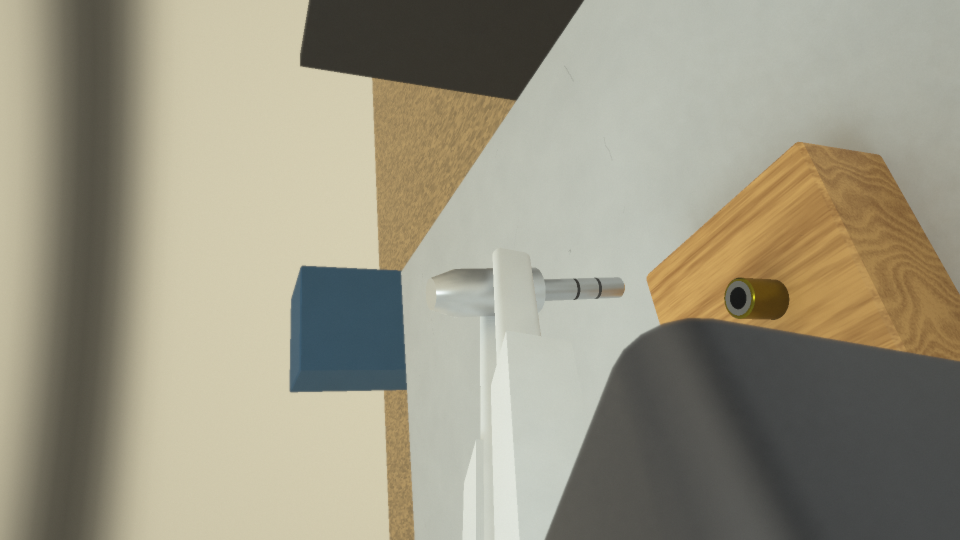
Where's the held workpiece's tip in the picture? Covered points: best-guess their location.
(620, 287)
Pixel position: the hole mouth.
(738, 298)
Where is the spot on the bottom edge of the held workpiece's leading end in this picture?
(620, 294)
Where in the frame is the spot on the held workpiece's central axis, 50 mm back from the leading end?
(470, 292)
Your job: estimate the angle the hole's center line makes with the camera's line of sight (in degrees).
47 deg
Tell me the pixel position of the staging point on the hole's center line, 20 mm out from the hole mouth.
(682, 295)
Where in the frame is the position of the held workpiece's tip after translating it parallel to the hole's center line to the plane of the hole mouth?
(693, 290)
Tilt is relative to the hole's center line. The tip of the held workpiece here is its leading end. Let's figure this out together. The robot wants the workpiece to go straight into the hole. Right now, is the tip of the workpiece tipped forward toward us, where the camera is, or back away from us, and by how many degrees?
Back away from us, 2 degrees.
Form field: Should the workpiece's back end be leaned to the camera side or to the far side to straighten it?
The back end should be leaned 2° to the far side.
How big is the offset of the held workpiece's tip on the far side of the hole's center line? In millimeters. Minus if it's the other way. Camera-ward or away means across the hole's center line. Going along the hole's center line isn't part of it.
19.3
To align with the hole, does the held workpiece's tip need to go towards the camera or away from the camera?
towards
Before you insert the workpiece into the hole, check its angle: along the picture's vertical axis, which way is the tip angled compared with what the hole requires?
Up
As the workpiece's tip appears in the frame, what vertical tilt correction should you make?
Tip tilted down
